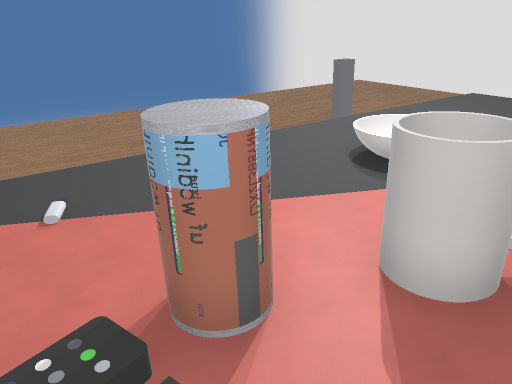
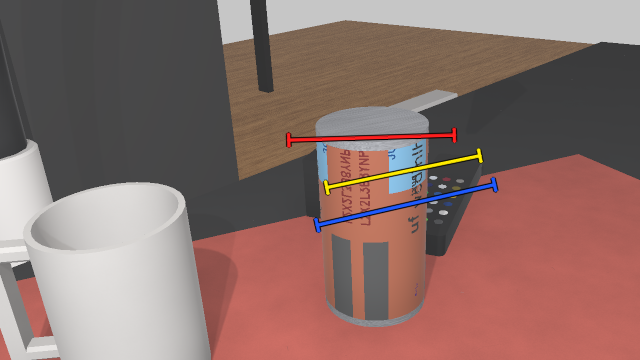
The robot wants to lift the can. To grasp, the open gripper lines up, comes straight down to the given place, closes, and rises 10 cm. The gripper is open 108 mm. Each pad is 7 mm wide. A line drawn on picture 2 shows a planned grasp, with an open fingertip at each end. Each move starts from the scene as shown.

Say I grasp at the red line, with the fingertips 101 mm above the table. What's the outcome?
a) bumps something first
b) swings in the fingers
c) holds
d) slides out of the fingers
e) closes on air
d

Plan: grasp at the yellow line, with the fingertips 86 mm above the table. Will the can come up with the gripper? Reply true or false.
false
